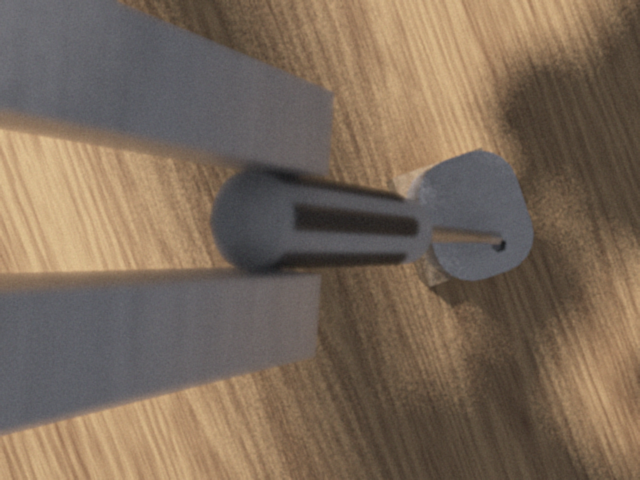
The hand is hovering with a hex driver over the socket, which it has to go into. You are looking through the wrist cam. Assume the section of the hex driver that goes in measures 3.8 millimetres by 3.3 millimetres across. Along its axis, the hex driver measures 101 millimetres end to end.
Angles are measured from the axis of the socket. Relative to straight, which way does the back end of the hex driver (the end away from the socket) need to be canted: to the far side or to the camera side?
Far side

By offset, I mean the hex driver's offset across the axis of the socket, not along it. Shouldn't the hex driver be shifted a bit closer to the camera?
No

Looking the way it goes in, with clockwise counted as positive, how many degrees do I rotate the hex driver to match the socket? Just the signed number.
-23

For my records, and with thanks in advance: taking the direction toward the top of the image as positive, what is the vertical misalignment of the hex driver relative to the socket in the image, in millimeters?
+2 mm
